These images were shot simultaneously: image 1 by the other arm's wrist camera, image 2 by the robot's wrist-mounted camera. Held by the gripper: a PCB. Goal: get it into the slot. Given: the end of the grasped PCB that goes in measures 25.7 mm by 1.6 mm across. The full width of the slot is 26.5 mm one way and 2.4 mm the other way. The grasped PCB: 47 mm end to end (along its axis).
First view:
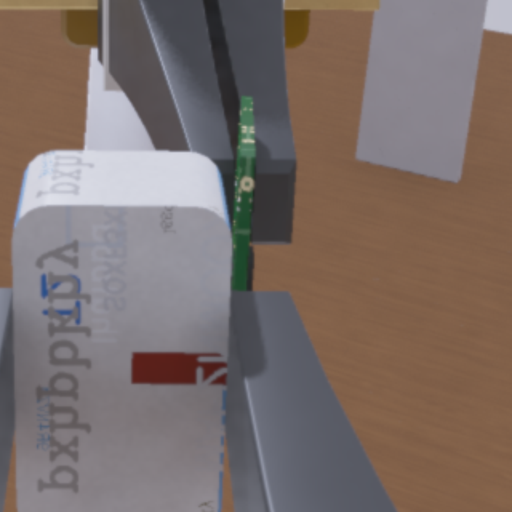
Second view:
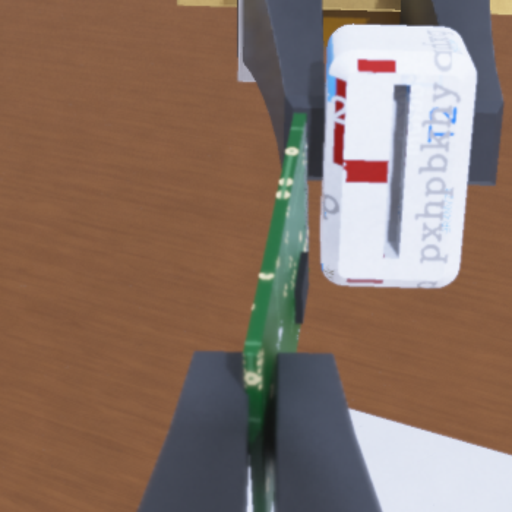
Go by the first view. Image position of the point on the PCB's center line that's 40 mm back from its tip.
(240, 191)

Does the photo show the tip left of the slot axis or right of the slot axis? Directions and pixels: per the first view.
right

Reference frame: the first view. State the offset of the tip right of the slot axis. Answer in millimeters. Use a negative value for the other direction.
13.2

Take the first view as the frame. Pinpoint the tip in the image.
(240, 267)

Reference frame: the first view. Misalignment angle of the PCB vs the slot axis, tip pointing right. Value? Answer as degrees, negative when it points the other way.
-4

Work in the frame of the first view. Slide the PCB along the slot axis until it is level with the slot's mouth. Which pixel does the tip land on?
(246, 297)

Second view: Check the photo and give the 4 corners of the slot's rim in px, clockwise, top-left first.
(393, 84), (411, 84), (399, 258), (382, 258)

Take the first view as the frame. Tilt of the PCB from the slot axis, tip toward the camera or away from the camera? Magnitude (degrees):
toward, 11°

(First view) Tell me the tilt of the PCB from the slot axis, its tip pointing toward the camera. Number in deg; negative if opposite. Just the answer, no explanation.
11

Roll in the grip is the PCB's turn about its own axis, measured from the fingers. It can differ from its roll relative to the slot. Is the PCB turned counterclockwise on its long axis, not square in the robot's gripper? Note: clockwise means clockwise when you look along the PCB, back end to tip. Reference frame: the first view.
yes

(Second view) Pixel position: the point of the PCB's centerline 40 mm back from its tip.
(264, 400)

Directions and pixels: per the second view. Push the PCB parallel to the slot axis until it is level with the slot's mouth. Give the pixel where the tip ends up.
(302, 175)

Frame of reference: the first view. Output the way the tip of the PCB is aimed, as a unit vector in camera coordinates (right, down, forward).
[-0.09, 0.12, -0.99]

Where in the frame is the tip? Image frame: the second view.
(302, 194)

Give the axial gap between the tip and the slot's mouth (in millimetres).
7.1 mm

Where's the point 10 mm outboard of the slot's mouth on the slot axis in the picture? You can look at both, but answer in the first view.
(123, 250)

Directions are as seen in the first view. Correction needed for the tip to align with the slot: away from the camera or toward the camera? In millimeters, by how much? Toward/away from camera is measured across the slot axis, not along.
toward, 2.0 mm

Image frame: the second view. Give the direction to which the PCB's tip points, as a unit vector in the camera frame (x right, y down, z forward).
[0.11, -0.55, 0.83]

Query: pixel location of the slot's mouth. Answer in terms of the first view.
(123, 291)

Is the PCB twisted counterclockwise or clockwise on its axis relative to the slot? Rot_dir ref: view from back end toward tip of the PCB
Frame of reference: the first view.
counterclockwise

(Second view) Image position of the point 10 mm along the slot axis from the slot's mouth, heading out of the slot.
(401, 202)

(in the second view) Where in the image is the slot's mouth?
(396, 174)

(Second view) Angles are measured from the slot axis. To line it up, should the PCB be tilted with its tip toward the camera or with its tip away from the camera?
Tilt it 10° with its tip away from the camera.

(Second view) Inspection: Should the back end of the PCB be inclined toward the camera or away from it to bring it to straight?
The back end should be inclined 10° toward the camera.

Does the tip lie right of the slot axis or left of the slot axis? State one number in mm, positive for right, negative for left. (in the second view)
-13.3

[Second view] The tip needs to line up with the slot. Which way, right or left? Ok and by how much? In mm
right, 13.3 mm
